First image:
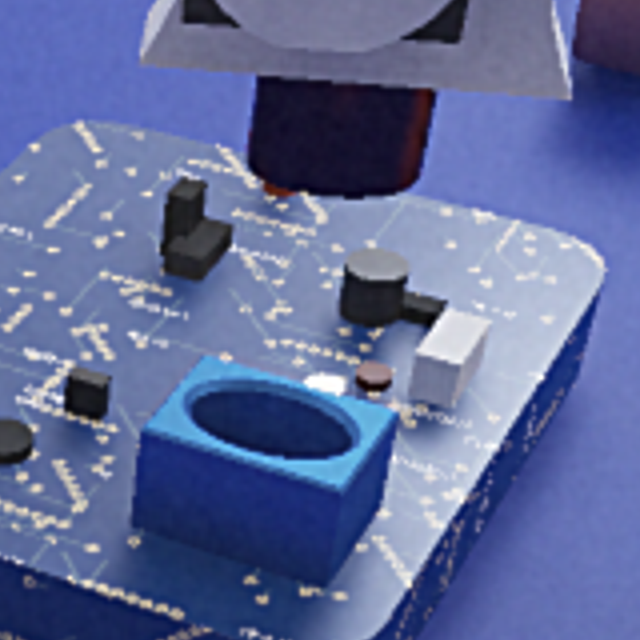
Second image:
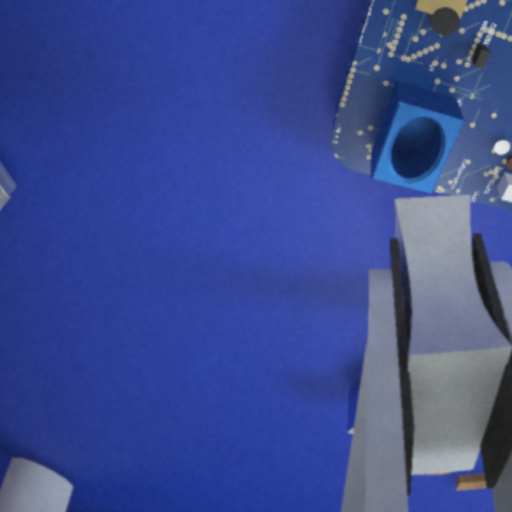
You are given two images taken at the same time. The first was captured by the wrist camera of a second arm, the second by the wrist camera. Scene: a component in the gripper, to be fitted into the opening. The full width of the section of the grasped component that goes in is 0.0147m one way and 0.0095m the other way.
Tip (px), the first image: (331, 173)
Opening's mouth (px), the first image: (270, 418)
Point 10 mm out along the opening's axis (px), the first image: (284, 326)
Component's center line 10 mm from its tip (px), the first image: (350, 61)
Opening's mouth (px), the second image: (416, 151)
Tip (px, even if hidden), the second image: (422, 238)
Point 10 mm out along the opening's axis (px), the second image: (419, 177)
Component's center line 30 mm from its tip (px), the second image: (443, 389)
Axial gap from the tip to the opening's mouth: 25.9 mm
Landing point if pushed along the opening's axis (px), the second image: (413, 159)
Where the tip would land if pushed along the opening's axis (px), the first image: (291, 424)
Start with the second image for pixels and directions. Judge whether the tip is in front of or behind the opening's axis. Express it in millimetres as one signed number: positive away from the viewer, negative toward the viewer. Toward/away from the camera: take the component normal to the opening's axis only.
+1.8
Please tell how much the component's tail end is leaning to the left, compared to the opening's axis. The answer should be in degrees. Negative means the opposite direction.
-1
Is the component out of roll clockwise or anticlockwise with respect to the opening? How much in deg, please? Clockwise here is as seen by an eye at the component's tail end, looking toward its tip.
Anticlockwise, 19 deg
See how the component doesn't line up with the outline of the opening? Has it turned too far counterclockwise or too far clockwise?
counterclockwise
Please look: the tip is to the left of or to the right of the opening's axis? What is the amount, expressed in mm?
Left, 0.9 mm
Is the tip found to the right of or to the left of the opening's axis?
Left
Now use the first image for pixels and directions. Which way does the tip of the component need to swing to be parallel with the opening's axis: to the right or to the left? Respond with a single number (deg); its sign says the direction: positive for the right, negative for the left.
+1
